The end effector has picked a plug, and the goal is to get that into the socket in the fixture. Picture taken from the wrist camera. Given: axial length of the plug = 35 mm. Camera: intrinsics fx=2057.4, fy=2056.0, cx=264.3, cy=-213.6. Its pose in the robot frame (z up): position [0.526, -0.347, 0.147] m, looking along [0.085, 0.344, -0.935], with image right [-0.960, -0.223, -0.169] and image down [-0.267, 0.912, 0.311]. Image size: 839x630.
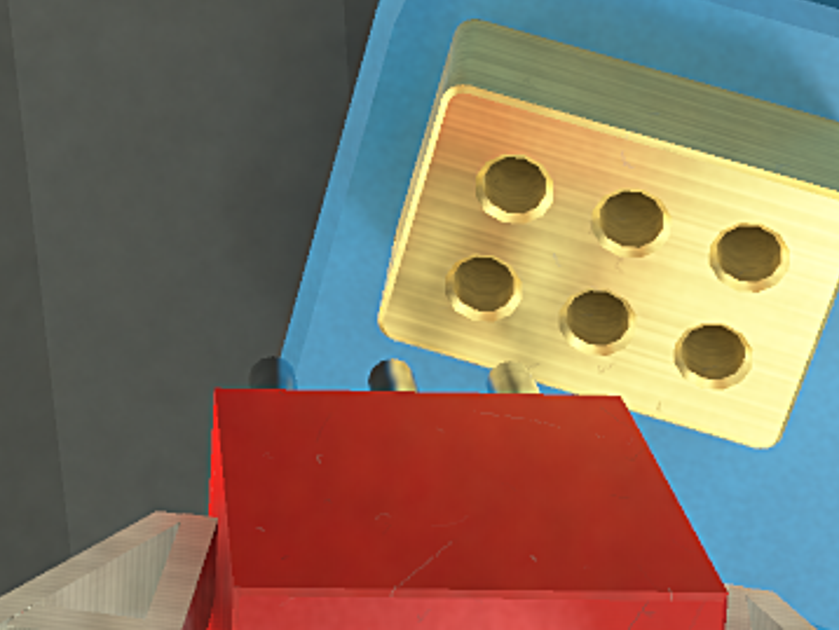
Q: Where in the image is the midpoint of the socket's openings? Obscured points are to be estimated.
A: [614, 273]

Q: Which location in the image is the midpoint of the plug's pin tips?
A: [387, 437]

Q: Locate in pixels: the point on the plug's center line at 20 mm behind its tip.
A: [431, 595]

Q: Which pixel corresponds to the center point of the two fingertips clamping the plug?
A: [455, 593]

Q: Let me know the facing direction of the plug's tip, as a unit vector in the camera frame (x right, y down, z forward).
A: [-0.07, -0.14, 0.99]

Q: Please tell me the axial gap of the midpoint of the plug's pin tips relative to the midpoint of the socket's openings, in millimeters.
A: 6 mm

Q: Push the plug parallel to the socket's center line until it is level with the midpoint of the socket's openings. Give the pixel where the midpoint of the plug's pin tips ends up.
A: [397, 385]

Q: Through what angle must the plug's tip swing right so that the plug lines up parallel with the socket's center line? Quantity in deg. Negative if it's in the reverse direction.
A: 13

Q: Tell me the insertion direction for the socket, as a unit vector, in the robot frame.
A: [0.00, 0.00, -1.00]

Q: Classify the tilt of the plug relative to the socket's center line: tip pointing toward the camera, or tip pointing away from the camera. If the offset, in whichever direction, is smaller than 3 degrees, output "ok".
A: away

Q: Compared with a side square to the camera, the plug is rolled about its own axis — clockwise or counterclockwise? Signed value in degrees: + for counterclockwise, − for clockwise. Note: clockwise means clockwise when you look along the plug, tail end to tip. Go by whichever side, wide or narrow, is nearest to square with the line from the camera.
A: -18

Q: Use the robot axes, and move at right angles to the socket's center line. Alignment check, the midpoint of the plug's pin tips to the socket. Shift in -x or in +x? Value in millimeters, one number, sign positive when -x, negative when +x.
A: 12

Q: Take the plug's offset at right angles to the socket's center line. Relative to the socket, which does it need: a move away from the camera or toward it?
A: toward

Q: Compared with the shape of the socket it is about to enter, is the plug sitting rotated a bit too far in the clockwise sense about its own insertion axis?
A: No

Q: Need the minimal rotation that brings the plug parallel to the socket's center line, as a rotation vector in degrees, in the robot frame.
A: [-13, 11, 0]
